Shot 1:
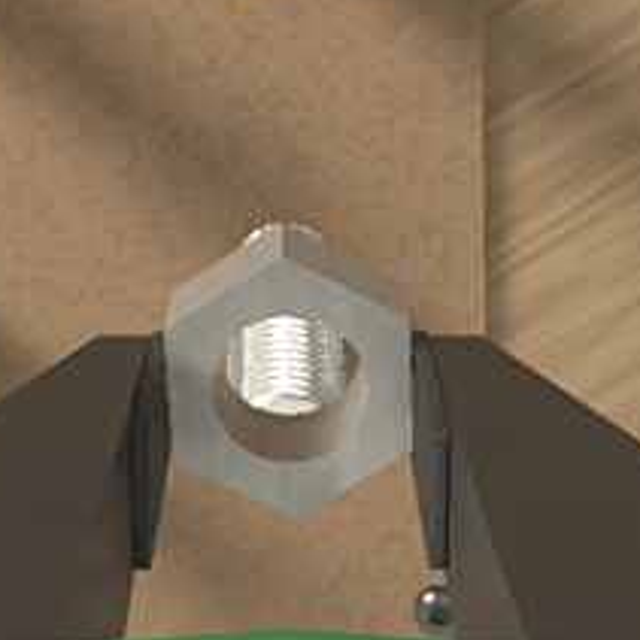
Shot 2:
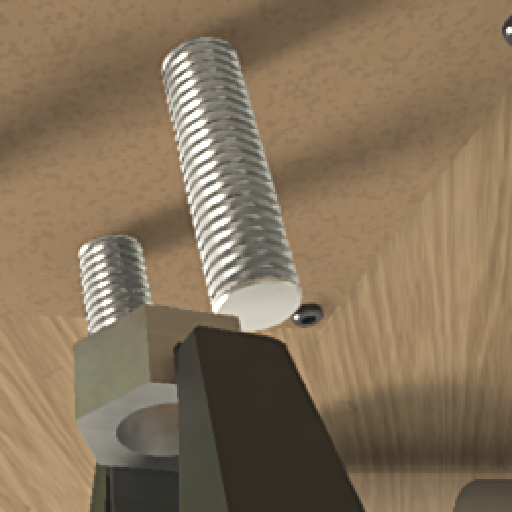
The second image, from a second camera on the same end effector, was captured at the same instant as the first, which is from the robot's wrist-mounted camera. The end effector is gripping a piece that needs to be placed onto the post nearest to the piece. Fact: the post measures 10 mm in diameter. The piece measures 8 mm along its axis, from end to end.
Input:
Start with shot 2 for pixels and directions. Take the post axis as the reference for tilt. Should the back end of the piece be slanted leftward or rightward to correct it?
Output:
It should be slanted rightward.
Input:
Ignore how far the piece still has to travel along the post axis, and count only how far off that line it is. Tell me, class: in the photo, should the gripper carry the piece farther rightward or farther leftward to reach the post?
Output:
It should carry it farther rightward.
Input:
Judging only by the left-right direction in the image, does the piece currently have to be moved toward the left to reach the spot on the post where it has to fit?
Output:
No
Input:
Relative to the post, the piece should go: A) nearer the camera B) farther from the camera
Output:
B
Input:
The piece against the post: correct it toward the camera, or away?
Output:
away
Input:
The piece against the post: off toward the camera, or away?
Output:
toward the camera
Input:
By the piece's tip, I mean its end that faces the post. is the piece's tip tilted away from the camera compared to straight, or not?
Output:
yes
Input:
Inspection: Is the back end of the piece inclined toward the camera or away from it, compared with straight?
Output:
The back end is inclined 2.3° toward the camera.
